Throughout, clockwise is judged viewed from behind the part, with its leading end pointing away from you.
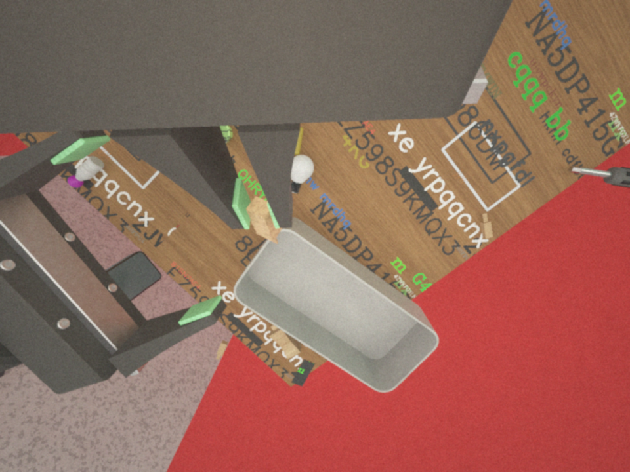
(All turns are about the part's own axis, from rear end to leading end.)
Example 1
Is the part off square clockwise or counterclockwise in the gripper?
clockwise
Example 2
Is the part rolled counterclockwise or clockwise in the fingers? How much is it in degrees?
clockwise, 28.4°
